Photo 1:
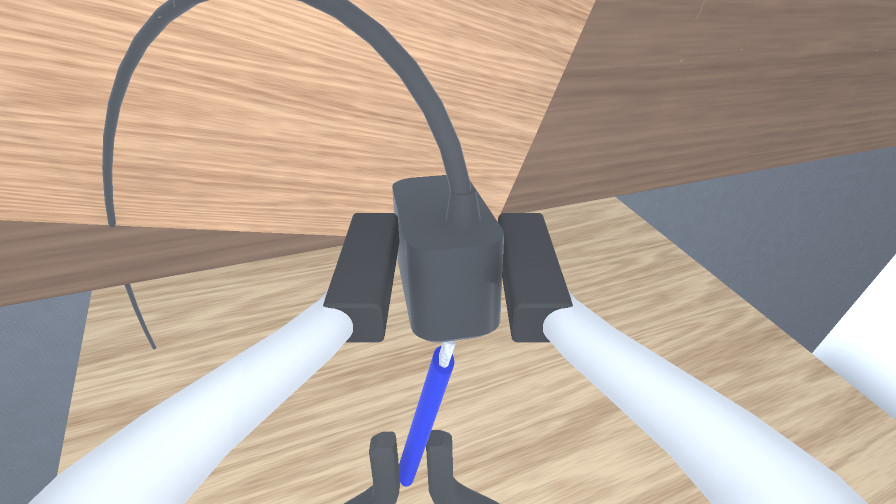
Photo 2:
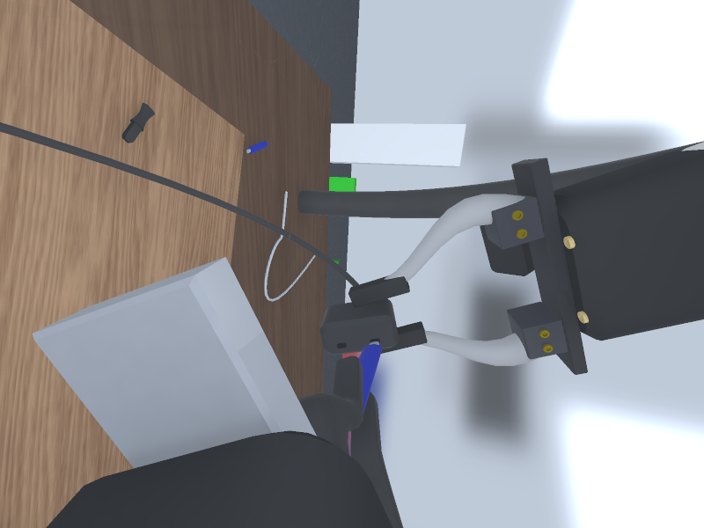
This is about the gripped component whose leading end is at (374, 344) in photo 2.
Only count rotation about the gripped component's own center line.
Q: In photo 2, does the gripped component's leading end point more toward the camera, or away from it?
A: Away
